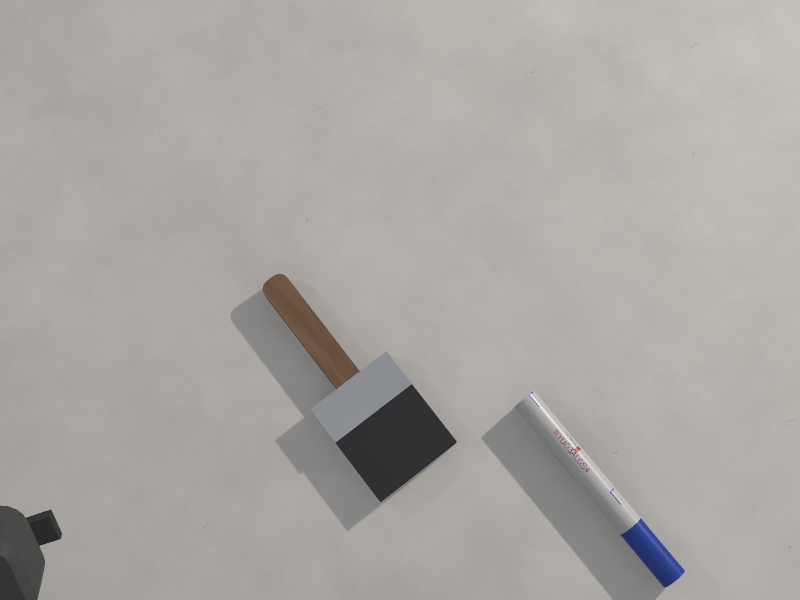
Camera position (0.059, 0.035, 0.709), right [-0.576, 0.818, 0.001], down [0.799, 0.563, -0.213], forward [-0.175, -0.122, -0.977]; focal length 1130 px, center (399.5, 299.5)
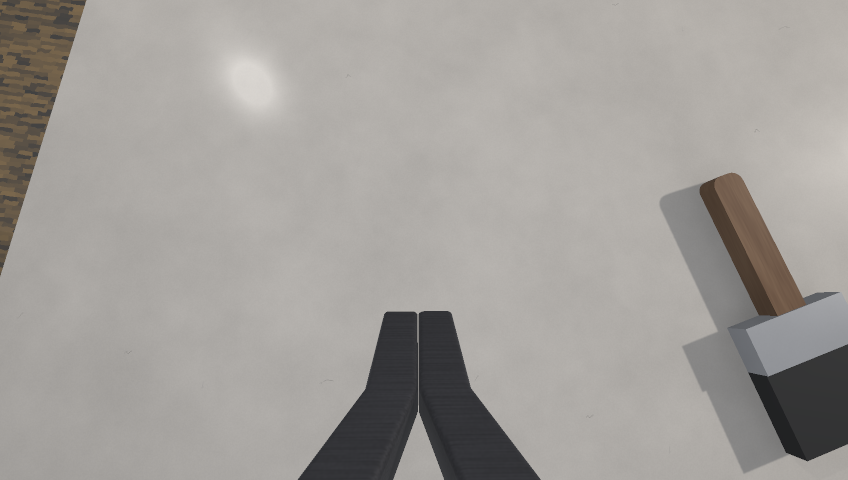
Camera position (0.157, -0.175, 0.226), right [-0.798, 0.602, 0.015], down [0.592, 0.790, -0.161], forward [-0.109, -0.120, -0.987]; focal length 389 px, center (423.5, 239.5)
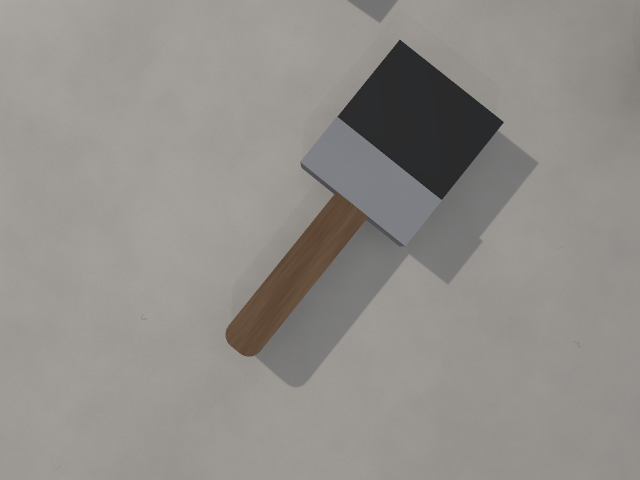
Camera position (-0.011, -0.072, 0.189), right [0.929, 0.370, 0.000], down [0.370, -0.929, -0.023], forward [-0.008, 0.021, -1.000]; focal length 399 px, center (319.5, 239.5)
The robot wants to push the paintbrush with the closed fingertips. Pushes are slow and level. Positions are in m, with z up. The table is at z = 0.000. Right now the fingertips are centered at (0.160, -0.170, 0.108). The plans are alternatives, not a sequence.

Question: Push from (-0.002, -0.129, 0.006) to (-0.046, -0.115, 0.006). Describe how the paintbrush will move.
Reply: It slides, and turns clockwise by about 20° (seen from above).

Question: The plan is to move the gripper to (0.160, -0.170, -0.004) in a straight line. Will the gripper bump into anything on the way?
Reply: Yes
